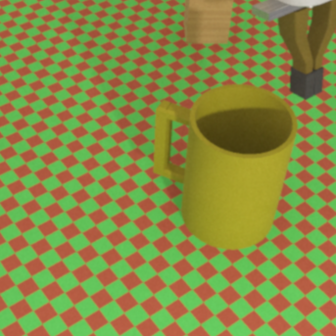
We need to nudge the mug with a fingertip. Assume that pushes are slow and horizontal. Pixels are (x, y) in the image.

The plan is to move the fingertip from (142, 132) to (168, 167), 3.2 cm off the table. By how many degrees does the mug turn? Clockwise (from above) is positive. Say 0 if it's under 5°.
-13
